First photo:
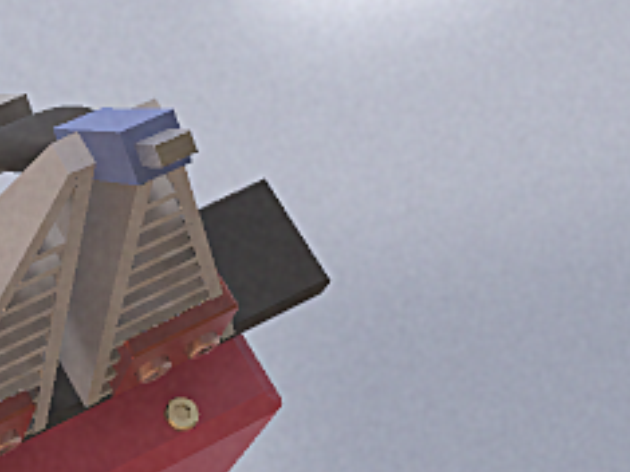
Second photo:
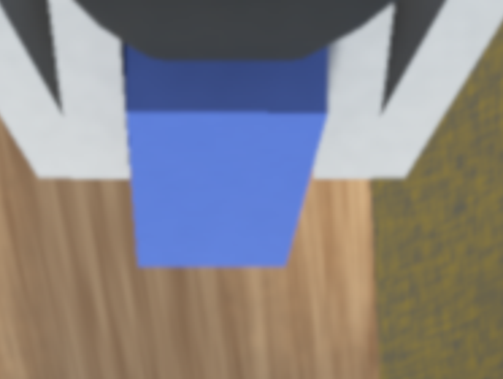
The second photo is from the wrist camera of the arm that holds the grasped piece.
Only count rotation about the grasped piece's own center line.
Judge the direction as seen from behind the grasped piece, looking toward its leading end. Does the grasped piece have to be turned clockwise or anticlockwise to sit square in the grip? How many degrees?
Clockwise, 0.4°

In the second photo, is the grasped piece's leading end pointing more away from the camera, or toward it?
Away
